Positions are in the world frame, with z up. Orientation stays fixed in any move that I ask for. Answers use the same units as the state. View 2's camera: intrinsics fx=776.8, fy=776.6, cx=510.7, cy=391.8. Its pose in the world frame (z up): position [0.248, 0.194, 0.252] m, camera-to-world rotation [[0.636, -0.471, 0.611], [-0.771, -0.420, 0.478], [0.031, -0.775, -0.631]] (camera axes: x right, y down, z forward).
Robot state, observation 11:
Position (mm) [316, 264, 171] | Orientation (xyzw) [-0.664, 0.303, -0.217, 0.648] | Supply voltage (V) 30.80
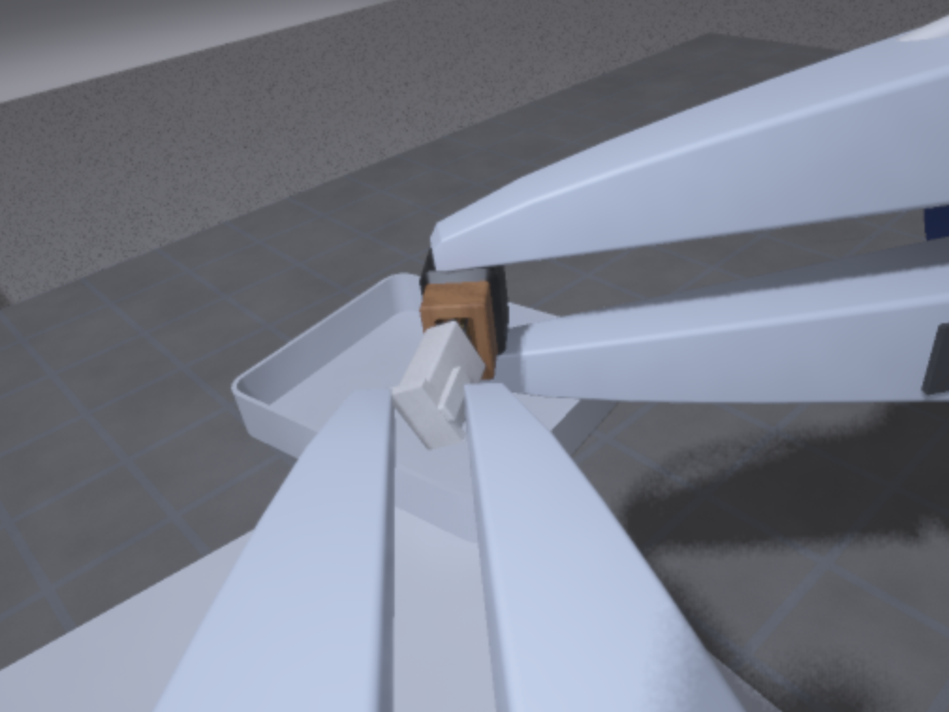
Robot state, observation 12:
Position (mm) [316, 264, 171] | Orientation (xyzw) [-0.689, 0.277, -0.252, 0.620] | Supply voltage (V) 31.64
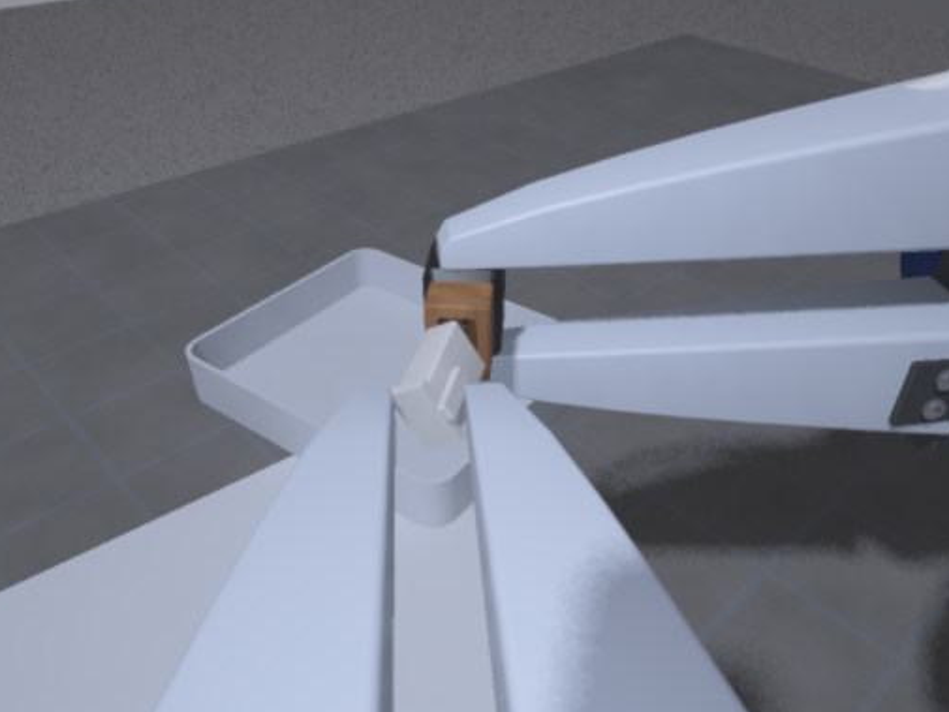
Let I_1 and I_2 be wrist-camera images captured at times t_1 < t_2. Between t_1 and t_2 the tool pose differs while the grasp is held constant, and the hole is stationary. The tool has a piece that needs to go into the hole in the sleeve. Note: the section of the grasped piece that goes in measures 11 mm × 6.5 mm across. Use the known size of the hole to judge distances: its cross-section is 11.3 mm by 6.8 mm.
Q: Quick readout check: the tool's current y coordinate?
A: 264

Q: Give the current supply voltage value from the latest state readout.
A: 31.64 V

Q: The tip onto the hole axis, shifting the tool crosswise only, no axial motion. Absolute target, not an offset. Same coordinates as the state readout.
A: [316, 264, 171]
